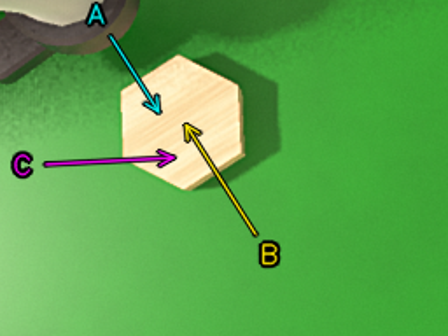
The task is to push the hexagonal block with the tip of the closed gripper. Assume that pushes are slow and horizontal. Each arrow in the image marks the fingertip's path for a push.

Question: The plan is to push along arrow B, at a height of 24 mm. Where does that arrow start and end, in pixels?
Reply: From [255, 234] to [186, 125]

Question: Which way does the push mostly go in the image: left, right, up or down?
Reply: up

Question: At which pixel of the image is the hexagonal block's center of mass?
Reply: [184, 124]

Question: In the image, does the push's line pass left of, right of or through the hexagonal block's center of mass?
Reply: Through it

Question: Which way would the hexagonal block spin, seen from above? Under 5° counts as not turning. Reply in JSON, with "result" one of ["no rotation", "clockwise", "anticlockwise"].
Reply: {"result": "no rotation"}
